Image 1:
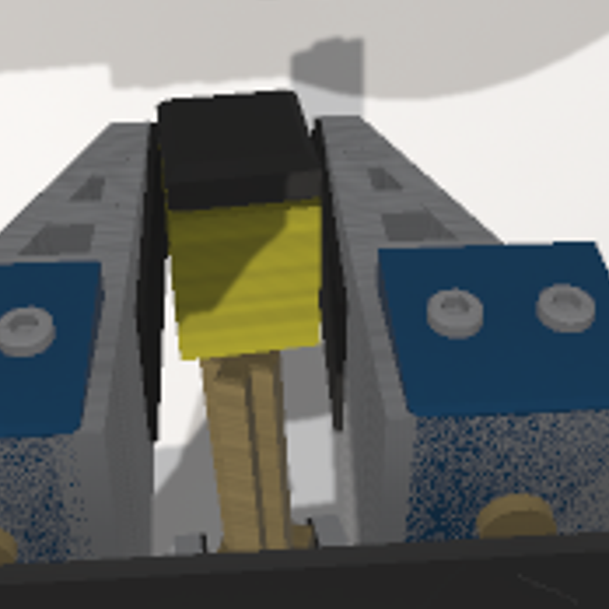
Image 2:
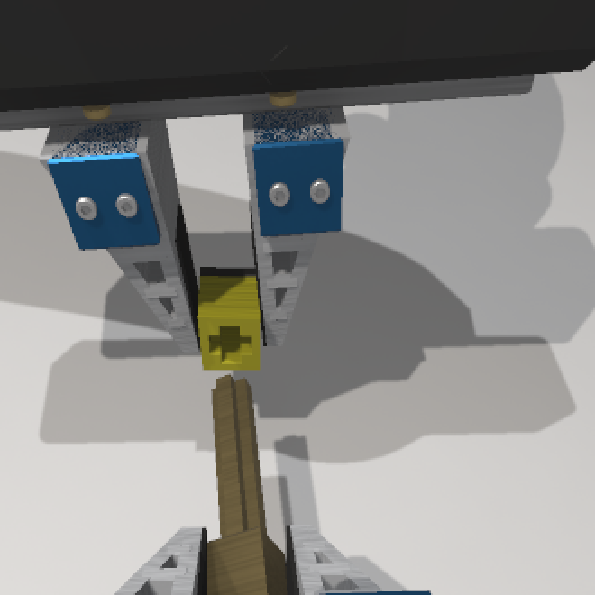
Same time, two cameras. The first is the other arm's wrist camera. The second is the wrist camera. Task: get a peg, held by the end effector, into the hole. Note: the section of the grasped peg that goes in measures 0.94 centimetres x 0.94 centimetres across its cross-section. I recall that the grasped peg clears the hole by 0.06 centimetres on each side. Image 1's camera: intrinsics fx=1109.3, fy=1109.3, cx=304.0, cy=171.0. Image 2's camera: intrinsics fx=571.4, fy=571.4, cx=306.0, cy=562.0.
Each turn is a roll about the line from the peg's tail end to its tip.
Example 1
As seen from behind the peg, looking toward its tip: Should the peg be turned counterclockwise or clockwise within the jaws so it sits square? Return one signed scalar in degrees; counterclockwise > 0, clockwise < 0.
-24
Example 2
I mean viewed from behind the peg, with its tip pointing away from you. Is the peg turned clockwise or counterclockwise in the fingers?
counterclockwise
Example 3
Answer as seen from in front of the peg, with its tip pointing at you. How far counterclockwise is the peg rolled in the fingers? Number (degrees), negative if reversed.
-24
